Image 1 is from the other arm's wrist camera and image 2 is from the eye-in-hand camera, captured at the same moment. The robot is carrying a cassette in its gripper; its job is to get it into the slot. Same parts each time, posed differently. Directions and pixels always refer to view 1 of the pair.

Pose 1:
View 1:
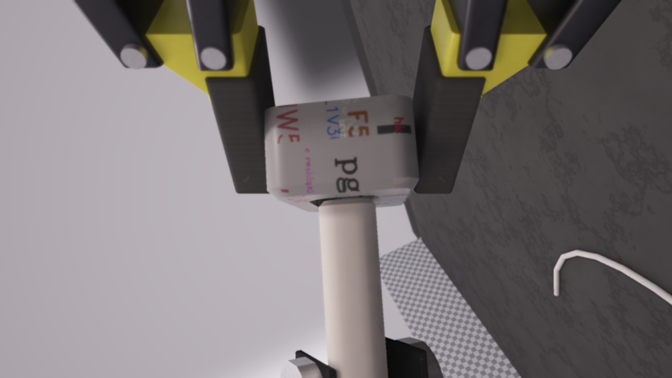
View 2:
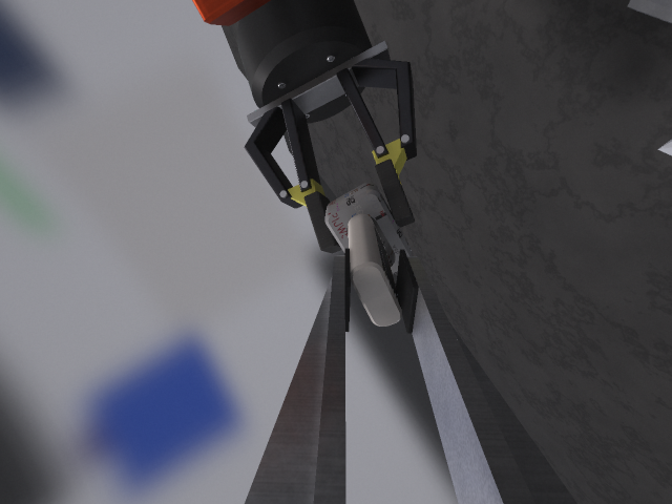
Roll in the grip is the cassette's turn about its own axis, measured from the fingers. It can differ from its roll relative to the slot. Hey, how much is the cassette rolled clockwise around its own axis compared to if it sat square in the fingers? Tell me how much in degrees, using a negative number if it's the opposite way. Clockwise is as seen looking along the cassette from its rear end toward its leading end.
-26
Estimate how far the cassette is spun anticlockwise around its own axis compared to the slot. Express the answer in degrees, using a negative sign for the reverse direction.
-5
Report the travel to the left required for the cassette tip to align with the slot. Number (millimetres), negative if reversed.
-1
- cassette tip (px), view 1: (346, 203)
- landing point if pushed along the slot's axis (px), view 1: (346, 202)

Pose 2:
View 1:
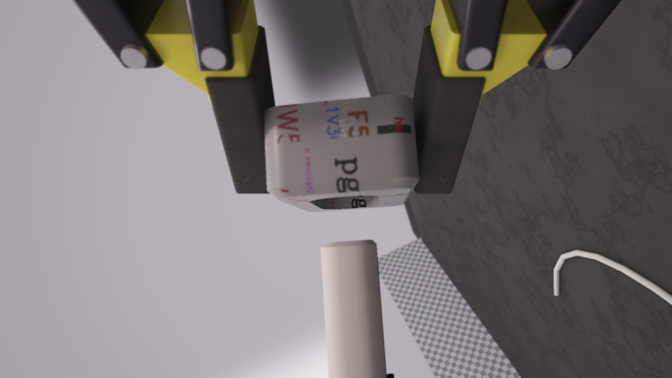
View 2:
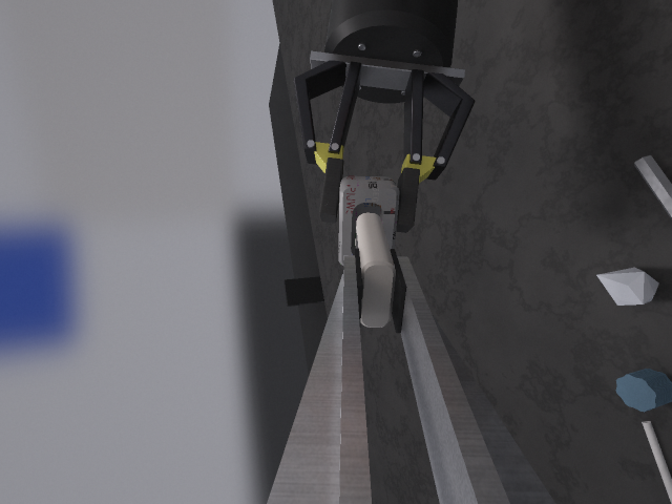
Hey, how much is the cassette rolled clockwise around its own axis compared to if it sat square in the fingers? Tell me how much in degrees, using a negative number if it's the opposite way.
0
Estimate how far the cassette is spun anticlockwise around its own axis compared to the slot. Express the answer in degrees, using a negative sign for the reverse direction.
0
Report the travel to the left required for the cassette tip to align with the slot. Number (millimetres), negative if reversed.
0
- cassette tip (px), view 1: (350, 241)
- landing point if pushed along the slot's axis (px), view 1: (348, 203)

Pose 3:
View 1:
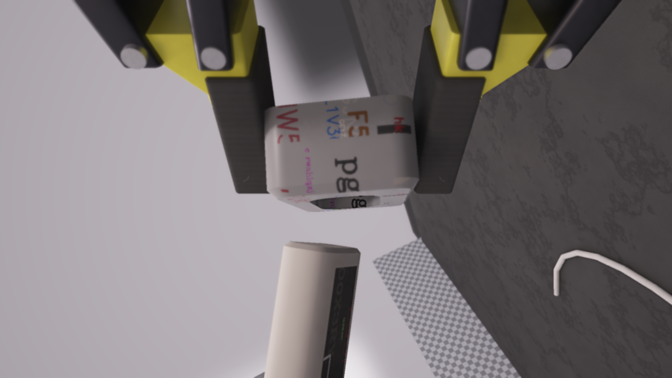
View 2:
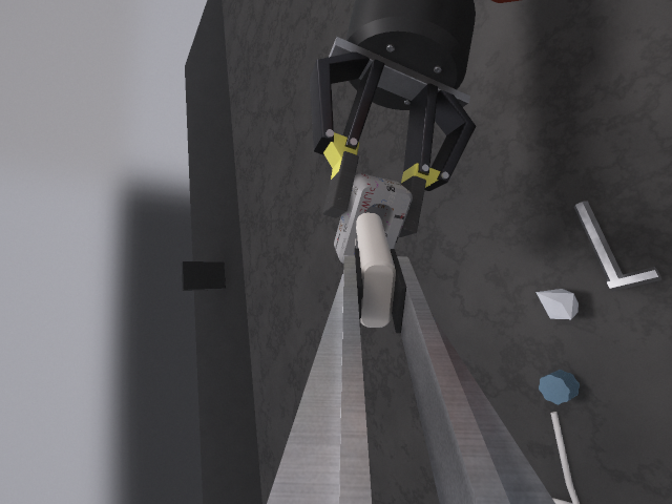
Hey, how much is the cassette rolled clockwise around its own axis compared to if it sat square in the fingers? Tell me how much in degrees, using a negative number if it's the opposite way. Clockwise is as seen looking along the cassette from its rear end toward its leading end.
0
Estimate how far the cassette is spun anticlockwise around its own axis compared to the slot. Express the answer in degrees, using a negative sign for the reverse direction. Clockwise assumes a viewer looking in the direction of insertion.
+14
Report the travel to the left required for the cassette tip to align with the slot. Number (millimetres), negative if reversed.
-7
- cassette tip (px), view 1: (326, 245)
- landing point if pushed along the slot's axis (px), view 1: (323, 205)

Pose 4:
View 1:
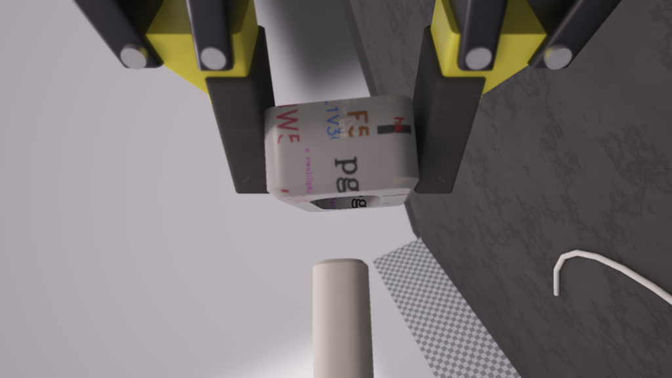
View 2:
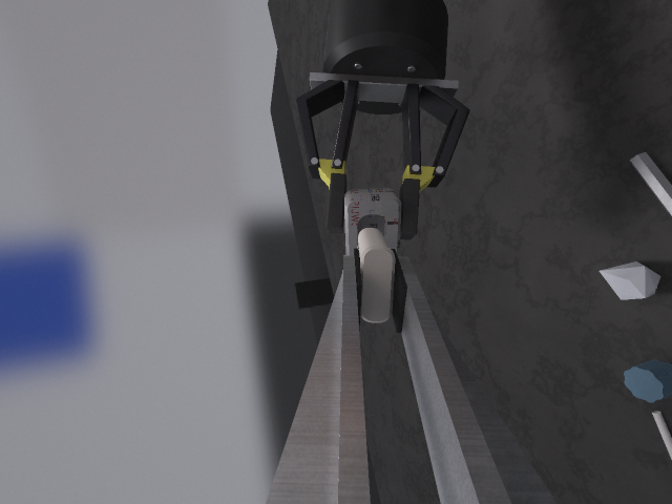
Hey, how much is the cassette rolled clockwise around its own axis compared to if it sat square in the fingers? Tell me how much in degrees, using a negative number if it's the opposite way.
0
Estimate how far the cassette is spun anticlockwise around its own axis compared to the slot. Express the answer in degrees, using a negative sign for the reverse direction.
-3
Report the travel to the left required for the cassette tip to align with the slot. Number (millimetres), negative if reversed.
-3
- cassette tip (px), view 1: (342, 270)
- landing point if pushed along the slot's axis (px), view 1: (337, 204)
